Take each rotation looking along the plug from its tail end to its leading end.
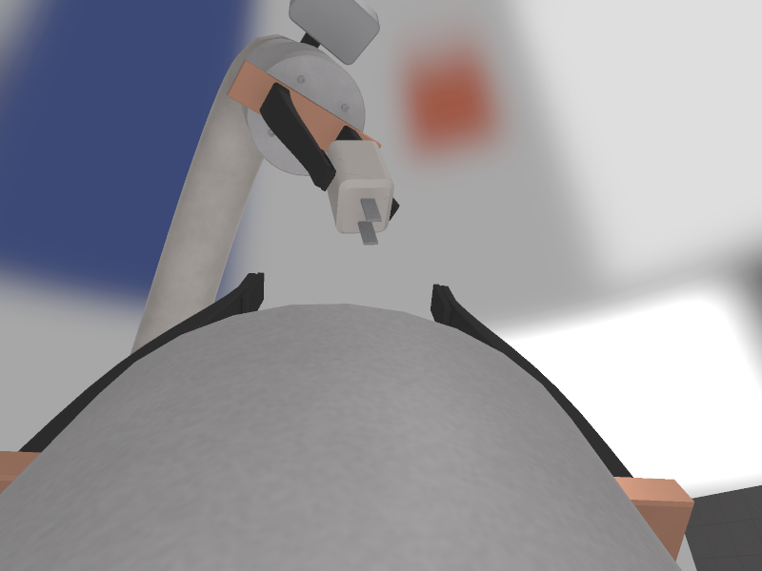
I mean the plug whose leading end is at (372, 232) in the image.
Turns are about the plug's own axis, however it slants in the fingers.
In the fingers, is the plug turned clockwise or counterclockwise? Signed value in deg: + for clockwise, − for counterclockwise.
30.8
